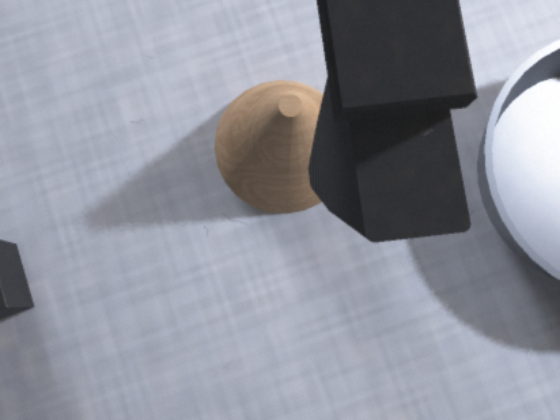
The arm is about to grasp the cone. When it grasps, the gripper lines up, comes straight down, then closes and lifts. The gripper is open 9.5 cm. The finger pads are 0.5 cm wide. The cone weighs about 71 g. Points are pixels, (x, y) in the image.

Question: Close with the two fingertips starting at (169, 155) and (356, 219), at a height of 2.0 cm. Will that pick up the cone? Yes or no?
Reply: No
